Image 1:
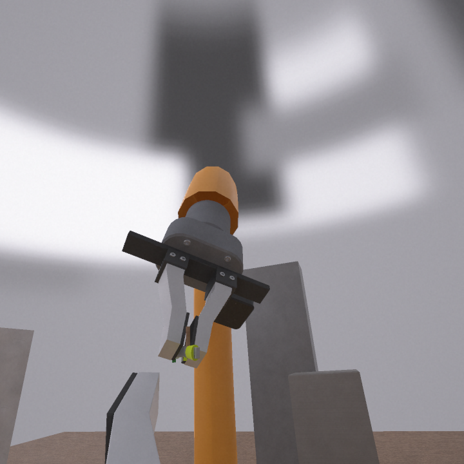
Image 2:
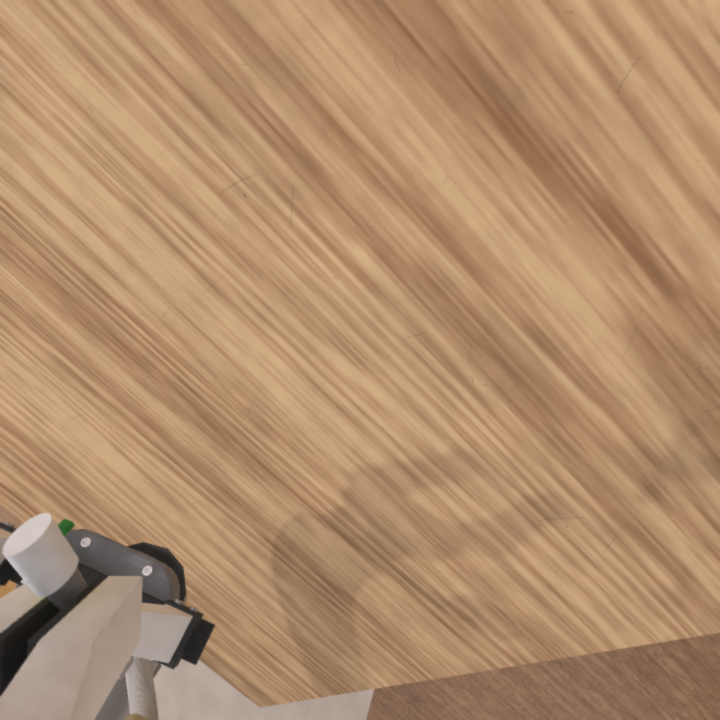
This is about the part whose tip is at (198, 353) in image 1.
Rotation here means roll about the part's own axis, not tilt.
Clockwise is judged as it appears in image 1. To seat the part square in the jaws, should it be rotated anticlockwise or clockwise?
clockwise

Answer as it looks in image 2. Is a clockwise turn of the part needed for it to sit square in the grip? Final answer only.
no

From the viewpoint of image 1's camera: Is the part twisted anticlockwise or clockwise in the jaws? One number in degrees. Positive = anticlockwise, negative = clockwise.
19
